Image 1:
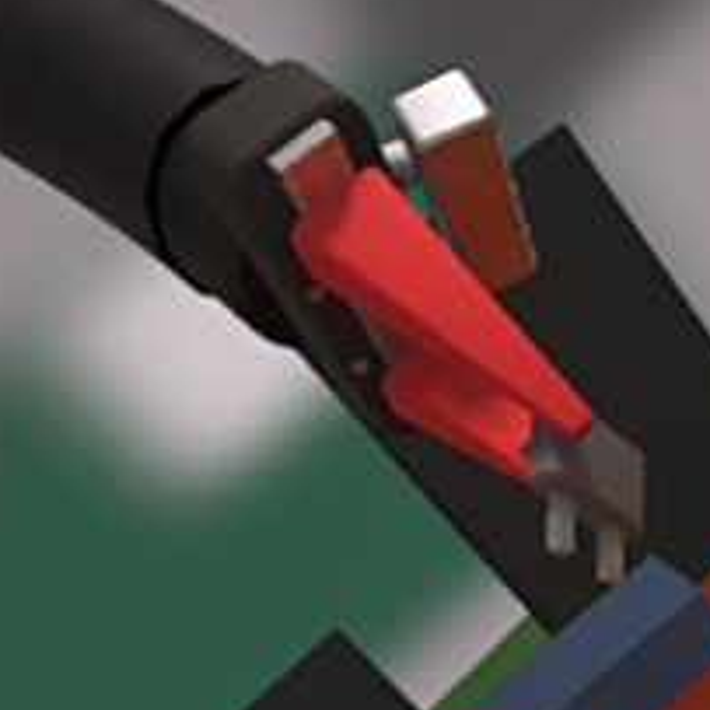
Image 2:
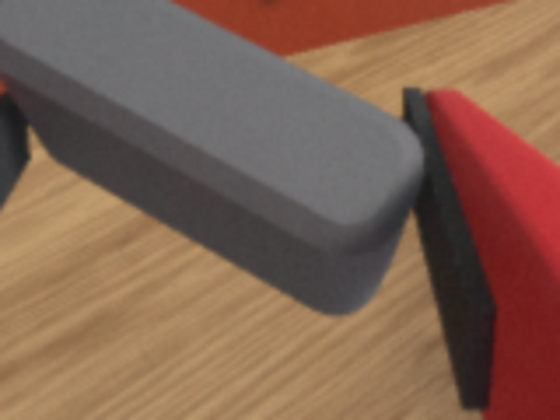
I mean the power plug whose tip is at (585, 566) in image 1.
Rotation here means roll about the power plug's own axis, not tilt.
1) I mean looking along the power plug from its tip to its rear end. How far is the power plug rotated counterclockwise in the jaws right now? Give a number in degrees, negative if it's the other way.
29
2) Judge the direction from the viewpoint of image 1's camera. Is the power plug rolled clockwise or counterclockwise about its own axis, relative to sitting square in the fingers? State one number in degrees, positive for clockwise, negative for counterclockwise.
-29
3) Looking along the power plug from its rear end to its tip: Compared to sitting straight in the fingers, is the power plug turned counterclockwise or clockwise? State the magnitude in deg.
29° clockwise
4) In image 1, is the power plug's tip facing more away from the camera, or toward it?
Toward
